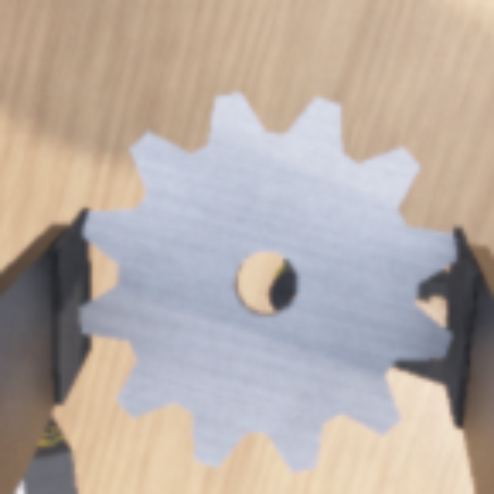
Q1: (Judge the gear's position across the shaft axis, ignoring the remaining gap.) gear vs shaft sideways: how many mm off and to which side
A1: 3 mm, left

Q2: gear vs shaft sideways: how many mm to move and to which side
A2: 3 mm, right

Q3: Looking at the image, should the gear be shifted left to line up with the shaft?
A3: No

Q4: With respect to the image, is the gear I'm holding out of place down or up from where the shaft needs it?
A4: up

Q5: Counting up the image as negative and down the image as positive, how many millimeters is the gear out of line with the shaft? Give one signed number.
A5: -2 mm
